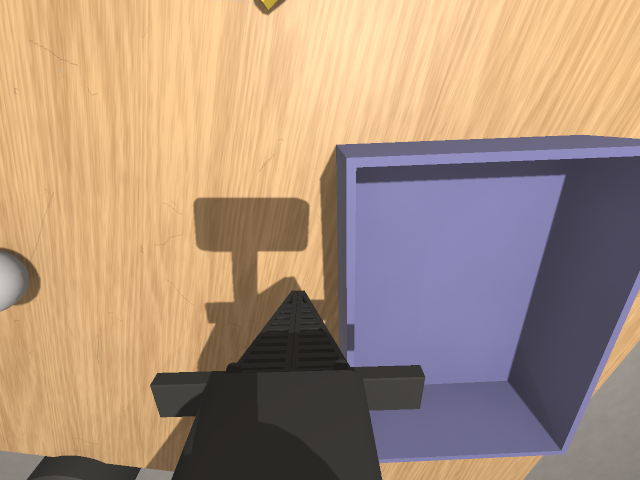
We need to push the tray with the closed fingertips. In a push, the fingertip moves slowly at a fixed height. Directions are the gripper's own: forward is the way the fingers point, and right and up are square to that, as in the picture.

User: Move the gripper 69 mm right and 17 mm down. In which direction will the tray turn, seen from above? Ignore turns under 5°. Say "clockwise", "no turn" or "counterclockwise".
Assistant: no turn

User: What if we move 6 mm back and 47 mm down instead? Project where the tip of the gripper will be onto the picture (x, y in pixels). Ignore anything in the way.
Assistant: (301, 368)

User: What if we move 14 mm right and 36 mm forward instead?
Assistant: (323, 262)
